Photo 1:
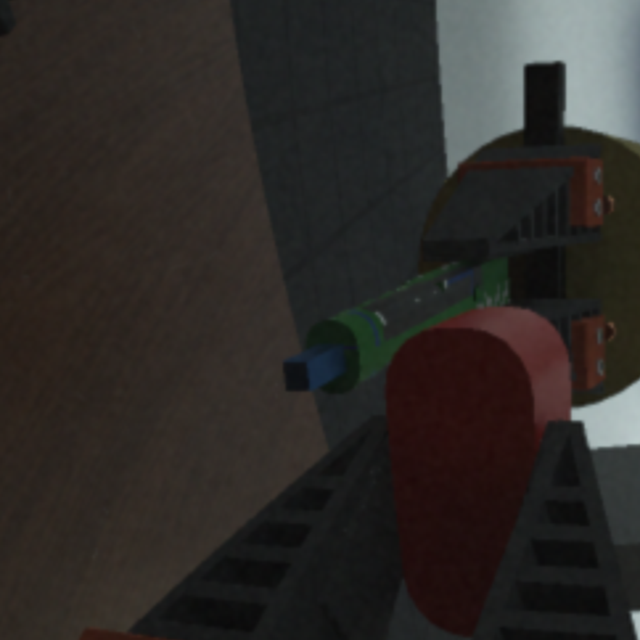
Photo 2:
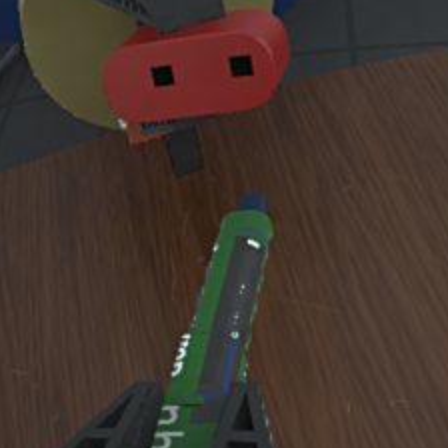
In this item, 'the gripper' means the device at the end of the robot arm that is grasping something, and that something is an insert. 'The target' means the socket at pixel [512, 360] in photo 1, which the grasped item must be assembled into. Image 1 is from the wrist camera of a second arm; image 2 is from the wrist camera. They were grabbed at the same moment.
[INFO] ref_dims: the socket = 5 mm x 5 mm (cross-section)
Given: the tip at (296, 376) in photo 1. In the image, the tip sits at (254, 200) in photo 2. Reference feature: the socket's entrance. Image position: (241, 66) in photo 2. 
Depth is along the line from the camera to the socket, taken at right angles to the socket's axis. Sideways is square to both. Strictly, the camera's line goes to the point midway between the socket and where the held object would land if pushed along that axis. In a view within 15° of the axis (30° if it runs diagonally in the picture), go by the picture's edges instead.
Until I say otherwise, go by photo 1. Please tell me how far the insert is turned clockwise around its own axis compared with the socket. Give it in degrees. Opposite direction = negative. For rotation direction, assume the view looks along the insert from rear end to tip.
1

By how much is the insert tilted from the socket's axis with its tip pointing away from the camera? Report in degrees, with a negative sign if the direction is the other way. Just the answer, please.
0

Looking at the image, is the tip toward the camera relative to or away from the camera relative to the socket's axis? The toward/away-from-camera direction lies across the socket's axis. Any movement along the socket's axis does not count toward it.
Away

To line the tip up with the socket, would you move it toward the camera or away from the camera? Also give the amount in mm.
Toward, 32.7 mm

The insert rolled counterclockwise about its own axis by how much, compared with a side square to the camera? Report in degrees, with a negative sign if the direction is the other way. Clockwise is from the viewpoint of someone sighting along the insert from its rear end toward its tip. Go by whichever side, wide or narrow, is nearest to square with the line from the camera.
23

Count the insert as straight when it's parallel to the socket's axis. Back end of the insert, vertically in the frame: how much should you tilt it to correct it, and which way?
2°, down
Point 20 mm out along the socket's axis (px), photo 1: (553, 335)
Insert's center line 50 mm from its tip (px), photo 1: (422, 311)
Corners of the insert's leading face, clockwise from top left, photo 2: (243, 193), (262, 191), (265, 207), (247, 209)
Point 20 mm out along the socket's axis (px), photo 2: (219, 103)
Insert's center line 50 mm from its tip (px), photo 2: (217, 343)
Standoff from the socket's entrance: 0.3 mm
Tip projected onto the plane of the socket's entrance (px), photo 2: (254, 200)
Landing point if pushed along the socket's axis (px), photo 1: (295, 377)
